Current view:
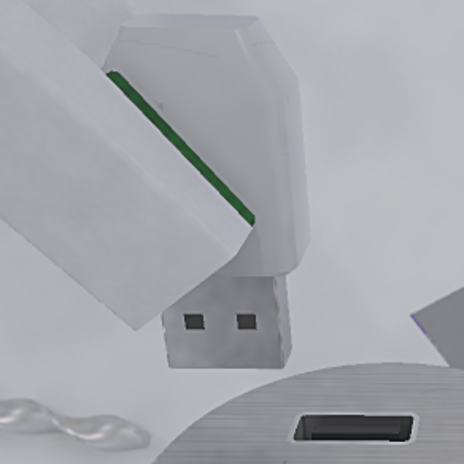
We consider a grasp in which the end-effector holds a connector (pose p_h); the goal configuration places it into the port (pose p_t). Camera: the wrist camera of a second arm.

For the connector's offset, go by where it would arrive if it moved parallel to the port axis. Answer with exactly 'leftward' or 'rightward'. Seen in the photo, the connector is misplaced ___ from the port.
leftward

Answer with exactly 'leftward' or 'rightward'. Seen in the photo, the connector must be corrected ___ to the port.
rightward

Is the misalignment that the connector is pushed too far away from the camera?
Yes

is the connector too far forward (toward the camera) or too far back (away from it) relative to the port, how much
too far back, 4.0 mm
